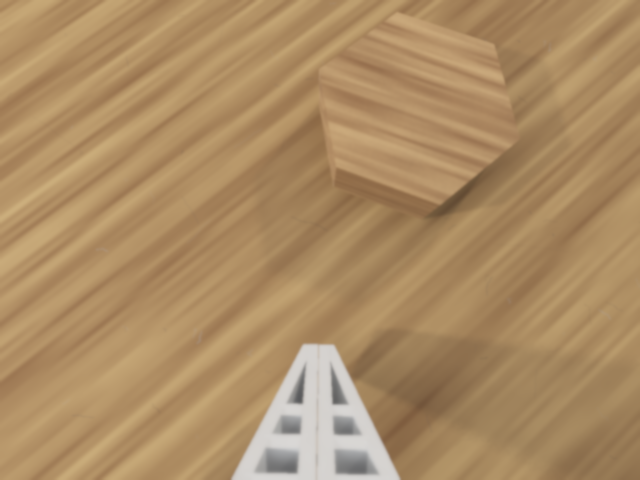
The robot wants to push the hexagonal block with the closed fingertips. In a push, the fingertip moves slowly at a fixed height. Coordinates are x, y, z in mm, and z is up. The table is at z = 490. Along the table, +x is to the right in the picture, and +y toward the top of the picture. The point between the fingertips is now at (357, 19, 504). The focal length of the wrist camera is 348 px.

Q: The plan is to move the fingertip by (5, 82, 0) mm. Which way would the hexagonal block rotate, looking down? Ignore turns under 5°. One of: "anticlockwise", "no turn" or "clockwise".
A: clockwise

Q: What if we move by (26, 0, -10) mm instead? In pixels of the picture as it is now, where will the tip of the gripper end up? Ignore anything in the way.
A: (402, 361)
